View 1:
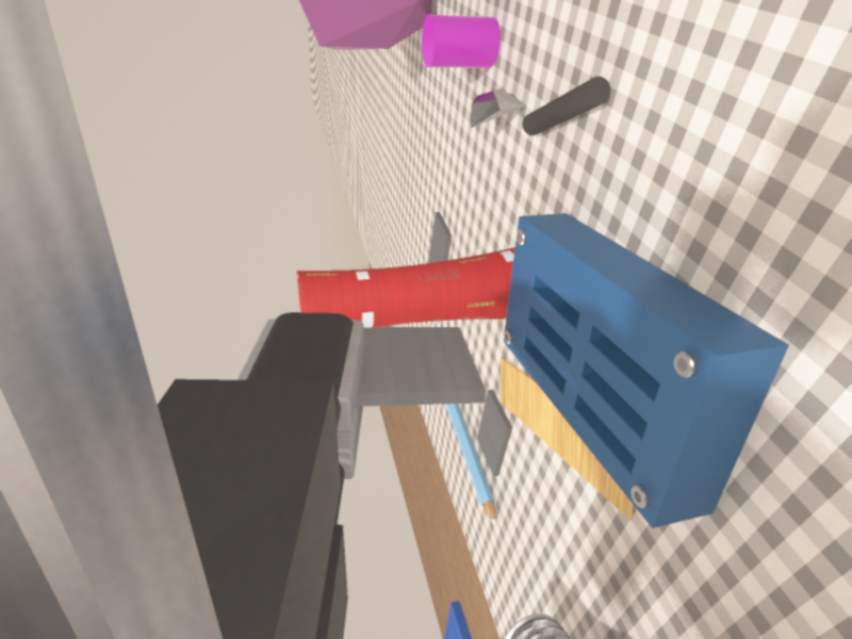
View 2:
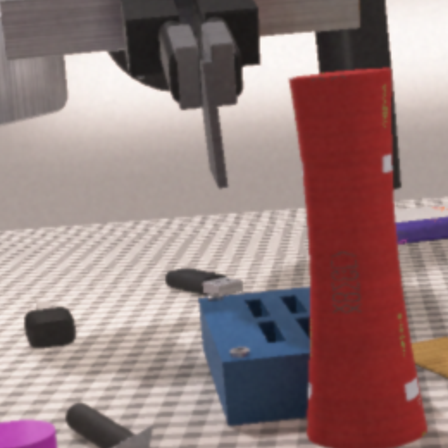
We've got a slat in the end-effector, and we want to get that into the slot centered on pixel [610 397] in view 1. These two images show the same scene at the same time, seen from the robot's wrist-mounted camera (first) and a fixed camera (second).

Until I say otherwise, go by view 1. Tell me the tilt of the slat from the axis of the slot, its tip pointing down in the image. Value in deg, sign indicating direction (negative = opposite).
7
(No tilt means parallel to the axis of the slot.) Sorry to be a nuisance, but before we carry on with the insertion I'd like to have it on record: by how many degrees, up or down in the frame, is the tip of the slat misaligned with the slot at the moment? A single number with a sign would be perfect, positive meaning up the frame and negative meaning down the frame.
-7°
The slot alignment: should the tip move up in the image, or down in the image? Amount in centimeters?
1.34 cm down
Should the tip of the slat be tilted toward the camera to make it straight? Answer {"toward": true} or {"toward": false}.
{"toward": false}
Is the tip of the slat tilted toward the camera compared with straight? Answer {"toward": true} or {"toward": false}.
{"toward": true}
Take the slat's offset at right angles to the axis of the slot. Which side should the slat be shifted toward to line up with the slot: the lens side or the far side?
the far side
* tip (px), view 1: [471, 361]
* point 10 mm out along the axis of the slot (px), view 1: [577, 402]
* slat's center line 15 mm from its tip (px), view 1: [403, 362]
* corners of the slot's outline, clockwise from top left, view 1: [583, 360], [646, 423], [641, 439], [580, 375]
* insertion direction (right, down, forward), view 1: [0.96, -0.11, 0.24]
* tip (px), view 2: [218, 178]
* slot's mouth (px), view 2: [293, 303]
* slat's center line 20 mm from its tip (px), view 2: [210, 117]
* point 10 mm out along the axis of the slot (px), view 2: [291, 273]
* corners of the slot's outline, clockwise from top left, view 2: [279, 296], [295, 294], [308, 311], [291, 313]
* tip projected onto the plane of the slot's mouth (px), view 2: [230, 308]
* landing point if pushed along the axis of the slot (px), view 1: [636, 338]
